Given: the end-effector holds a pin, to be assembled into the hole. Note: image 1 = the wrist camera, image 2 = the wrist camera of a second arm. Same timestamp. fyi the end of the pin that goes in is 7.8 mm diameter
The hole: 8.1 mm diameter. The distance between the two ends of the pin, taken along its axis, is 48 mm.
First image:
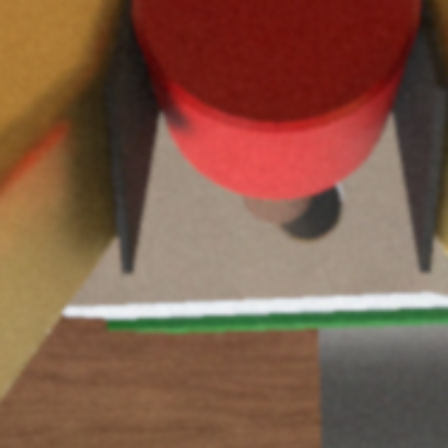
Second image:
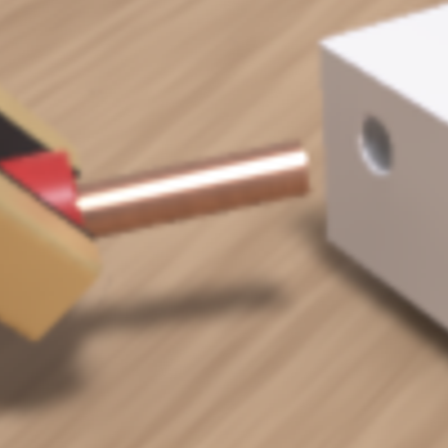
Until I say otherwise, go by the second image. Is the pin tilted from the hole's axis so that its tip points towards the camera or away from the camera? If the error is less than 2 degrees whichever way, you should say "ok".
Towards
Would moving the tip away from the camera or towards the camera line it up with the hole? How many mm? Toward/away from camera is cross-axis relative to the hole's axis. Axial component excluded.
Towards, 0.6 mm
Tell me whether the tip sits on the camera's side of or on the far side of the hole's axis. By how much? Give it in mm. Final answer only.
Far side, 0.6 mm
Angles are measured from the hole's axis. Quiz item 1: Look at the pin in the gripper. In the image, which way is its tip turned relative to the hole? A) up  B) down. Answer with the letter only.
B
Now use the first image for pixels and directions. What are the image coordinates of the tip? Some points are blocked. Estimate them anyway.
[276, 187]
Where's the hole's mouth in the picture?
[307, 204]
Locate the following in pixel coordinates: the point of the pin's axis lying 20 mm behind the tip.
[276, 130]
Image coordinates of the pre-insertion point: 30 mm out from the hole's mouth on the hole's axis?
[196, 161]
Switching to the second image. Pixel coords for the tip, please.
[303, 167]
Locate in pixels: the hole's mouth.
[375, 143]
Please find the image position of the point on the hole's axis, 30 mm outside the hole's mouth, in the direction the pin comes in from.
[186, 204]
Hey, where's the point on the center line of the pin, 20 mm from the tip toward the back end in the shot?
[160, 196]
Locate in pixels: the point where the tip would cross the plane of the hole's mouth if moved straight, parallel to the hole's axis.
[373, 144]
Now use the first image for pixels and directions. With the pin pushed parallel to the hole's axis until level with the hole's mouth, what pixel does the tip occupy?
[311, 201]
